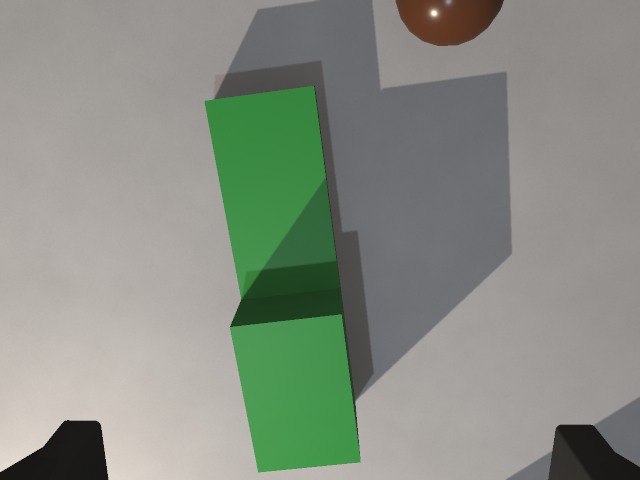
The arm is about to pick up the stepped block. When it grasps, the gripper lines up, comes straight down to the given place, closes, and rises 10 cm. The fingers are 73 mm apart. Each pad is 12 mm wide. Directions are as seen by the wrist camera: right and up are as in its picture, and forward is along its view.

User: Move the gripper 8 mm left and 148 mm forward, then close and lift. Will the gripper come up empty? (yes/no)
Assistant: no

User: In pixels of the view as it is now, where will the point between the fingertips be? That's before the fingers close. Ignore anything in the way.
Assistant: (304, 320)

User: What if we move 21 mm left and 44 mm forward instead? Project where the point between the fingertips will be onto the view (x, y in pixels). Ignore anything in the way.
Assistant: (240, 384)

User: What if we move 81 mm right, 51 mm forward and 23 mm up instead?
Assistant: (632, 289)

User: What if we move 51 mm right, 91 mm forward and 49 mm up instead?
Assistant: (472, 202)

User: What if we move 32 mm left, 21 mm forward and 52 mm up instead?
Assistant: (172, 164)
